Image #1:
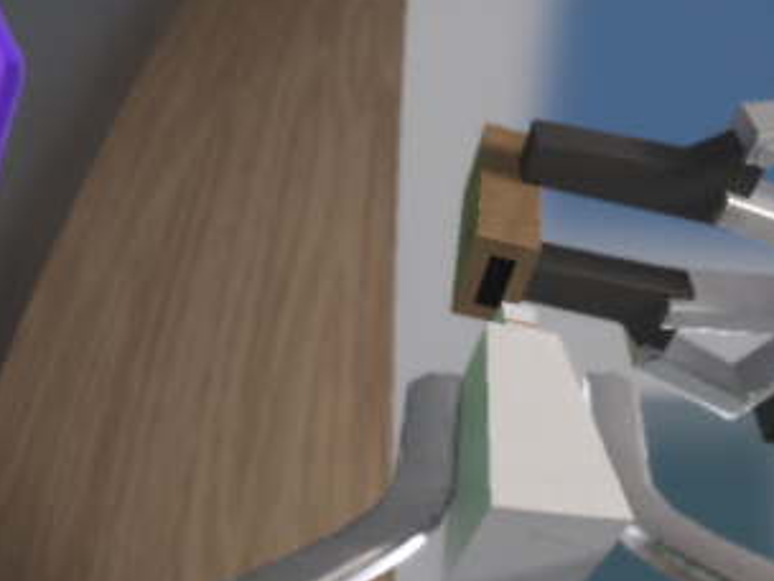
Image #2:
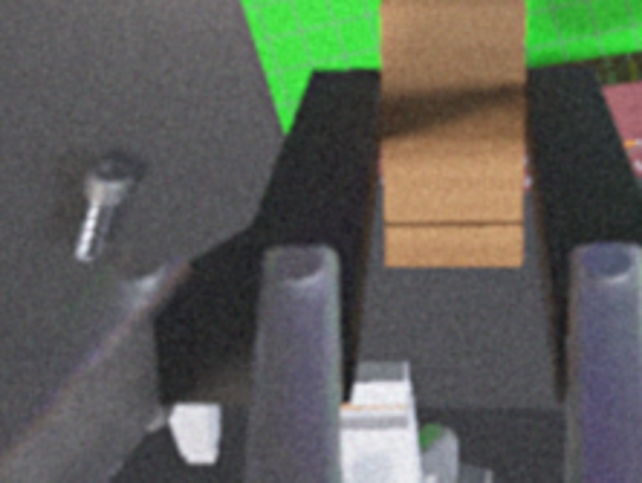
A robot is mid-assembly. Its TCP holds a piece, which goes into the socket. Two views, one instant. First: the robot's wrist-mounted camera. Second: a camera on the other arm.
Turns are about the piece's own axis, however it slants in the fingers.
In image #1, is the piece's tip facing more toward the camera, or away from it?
away

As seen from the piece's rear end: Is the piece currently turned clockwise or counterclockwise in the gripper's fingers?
clockwise
